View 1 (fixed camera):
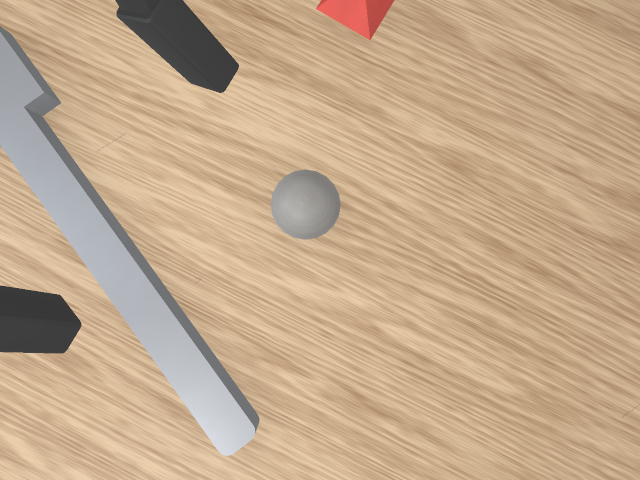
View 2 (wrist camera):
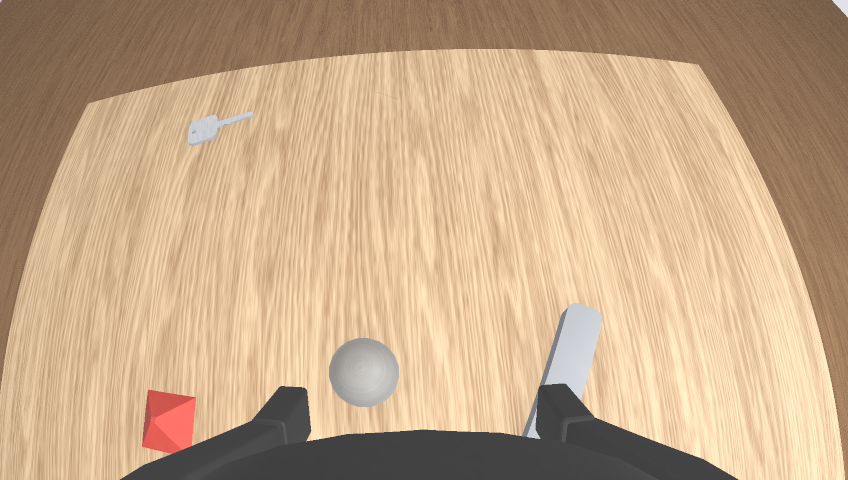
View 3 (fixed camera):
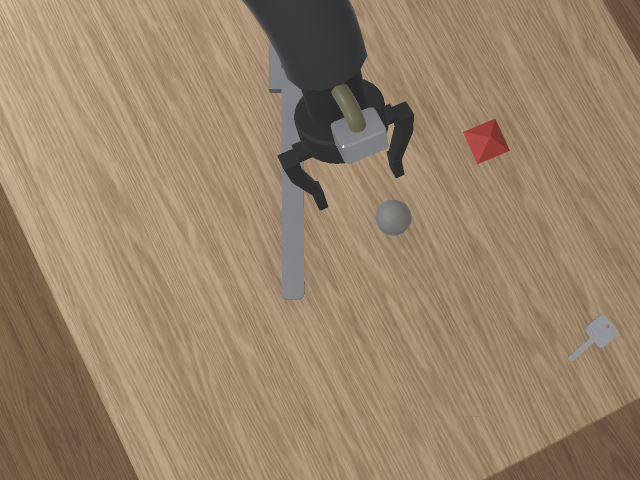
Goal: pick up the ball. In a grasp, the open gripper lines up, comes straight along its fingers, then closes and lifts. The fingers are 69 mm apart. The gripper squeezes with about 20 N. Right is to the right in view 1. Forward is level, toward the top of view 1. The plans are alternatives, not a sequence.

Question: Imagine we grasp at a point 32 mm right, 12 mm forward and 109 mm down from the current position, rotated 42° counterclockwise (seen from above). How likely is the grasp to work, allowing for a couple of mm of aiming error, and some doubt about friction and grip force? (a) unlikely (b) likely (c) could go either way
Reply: b

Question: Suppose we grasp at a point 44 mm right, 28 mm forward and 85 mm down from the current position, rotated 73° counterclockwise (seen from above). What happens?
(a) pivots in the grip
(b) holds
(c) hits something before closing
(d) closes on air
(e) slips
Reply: e

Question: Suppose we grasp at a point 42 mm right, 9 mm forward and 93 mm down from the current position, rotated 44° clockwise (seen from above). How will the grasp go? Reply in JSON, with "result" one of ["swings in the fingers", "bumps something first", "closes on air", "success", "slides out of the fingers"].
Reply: {"result": "success"}

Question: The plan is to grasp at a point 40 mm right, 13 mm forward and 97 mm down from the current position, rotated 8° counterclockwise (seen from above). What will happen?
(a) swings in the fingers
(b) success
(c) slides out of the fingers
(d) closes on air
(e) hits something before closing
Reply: b

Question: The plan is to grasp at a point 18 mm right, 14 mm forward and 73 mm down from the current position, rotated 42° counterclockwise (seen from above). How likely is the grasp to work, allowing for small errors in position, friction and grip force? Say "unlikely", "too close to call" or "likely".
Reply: unlikely

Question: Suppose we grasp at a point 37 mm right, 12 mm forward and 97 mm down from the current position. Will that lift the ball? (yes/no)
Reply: yes
